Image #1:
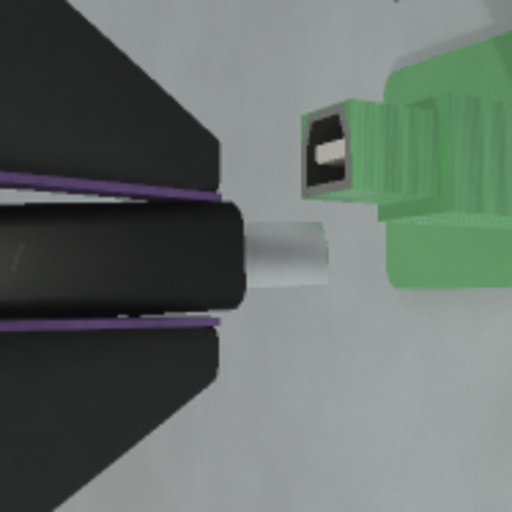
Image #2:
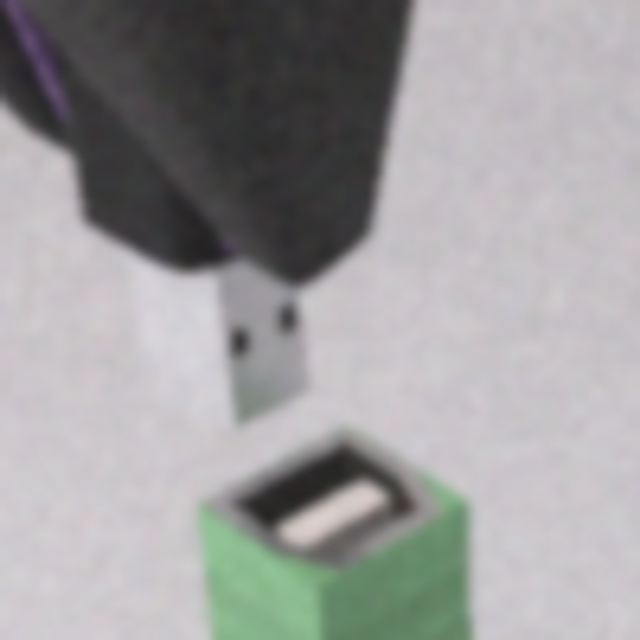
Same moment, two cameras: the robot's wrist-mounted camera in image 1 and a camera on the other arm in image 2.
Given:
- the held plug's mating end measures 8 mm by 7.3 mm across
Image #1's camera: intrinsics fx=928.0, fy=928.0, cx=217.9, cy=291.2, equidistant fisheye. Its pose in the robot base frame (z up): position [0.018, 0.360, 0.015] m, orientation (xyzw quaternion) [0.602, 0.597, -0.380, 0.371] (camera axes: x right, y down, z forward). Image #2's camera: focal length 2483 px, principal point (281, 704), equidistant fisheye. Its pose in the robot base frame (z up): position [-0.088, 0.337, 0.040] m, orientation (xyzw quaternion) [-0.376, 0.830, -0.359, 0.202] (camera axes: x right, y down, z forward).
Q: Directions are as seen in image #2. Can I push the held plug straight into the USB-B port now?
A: No. Swing the held plug's tail end 2° nearer to the camera, pivoting on its tip. Shift the held plug 5.0 mm to the right and 11.3 mm nearer to the camera. Then push it straight in.
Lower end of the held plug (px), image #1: (311, 253)
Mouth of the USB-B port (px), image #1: (325, 150)
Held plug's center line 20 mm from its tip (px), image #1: (156, 258)
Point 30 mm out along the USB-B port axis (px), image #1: (81, 129)
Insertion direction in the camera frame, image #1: [0.90, 0.01, 0.44]
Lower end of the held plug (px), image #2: (236, 390)
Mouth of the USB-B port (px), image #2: (332, 502)
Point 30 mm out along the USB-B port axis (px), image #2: (300, 17)
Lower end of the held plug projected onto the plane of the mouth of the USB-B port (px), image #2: (236, 395)
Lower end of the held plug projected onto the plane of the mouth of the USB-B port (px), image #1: (313, 253)
